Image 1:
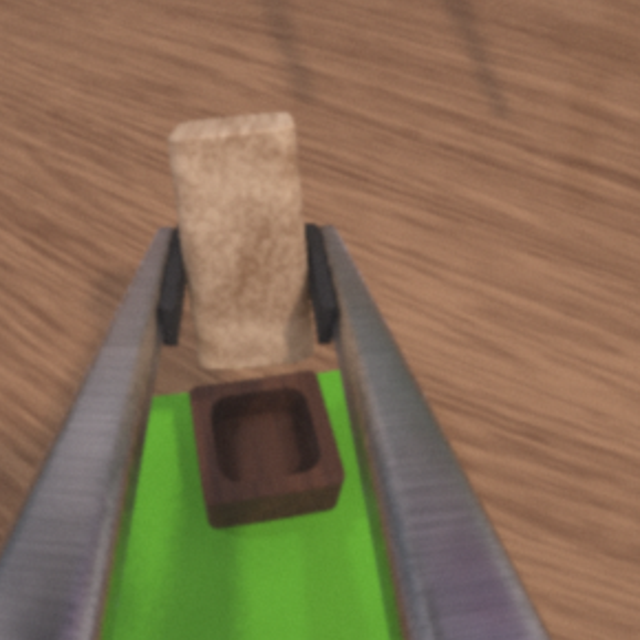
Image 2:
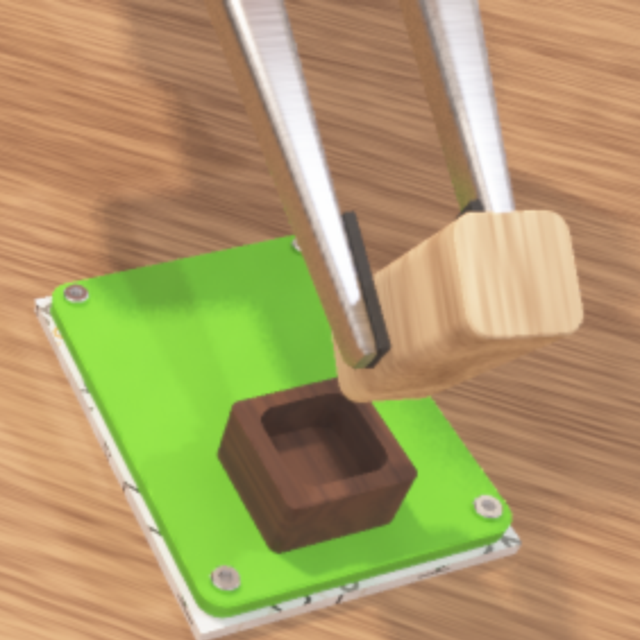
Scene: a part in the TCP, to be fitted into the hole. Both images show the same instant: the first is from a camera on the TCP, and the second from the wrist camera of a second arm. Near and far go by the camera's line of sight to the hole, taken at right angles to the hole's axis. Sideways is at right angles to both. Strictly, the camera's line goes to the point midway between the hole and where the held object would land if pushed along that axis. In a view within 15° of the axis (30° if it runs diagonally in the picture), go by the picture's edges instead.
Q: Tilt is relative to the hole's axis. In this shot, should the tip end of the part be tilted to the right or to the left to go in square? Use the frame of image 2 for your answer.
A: It should be tilted to the right.

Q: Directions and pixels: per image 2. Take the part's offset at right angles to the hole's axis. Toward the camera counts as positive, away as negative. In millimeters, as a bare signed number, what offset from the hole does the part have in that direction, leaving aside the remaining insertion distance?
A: 1.7

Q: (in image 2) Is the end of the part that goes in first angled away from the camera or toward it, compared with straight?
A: away

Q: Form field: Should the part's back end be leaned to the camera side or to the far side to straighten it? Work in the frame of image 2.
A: The back end should be leaned 20° to the far side.

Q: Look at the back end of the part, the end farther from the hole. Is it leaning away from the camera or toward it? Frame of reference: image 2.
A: Toward it

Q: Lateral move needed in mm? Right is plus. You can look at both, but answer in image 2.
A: -3.1 mm

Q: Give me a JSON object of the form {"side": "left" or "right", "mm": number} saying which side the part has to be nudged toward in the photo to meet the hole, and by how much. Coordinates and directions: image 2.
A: {"side": "left", "mm": 3.1}

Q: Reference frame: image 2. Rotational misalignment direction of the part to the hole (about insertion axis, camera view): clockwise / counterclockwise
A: clockwise

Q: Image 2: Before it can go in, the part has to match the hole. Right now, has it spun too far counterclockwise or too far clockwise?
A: clockwise

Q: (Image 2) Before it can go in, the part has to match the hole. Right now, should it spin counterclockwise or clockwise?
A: counterclockwise
